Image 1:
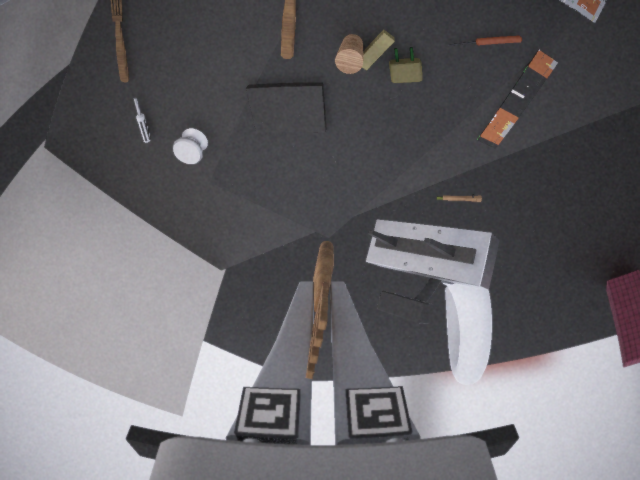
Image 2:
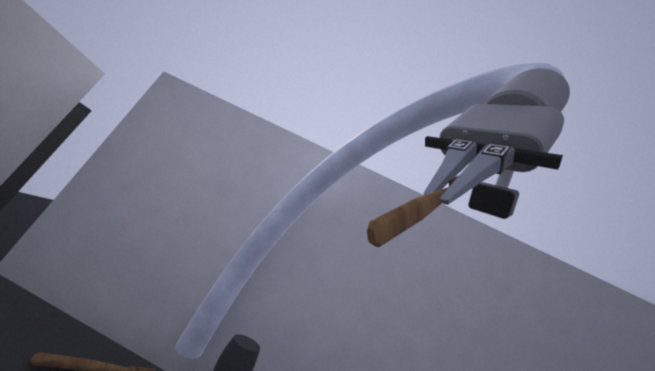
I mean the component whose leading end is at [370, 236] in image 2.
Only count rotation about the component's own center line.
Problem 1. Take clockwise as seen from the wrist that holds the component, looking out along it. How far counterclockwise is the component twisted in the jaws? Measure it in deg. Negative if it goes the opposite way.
-13
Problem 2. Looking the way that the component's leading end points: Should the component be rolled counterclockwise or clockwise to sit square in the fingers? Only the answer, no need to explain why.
counterclockwise
